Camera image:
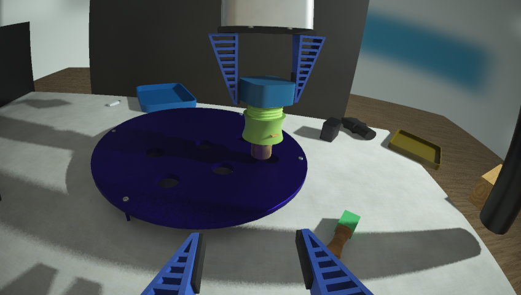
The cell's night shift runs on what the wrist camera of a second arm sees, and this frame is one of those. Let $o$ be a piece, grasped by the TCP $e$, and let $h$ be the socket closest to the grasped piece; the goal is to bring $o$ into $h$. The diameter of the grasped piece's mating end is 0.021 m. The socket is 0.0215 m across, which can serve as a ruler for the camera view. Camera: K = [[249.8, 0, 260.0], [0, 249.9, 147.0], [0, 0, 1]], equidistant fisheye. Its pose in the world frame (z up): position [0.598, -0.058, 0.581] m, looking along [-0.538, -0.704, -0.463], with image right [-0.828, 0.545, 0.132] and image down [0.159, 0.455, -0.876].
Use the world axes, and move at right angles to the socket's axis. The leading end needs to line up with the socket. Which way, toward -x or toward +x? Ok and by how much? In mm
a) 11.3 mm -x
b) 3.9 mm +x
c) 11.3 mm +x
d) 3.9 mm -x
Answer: a
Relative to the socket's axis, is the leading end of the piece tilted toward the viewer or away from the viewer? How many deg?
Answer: 1° toward
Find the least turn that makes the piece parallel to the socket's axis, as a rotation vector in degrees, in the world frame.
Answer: [-3, -2, 0]
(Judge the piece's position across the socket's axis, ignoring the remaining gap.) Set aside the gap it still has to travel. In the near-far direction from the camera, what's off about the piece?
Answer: It's too near the camera.
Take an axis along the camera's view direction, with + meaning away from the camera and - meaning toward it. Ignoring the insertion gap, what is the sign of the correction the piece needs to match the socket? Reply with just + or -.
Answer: +
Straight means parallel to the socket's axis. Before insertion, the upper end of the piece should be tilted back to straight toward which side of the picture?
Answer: Right
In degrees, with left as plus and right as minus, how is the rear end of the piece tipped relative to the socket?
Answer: +3°
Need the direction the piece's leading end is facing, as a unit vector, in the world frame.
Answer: [-0.03, 0.05, -1.00]
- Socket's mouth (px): (269, 158)
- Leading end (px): (260, 154)
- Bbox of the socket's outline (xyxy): [259, 153, 278, 163]
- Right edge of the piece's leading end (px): (270, 155)
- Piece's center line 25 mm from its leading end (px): (262, 132)
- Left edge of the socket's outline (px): (259, 156)
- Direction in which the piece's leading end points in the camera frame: [-0.08, 0.89, 0.44]
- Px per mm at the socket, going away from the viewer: 0.5
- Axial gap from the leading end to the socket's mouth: 6.0 mm
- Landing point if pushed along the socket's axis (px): (260, 159)
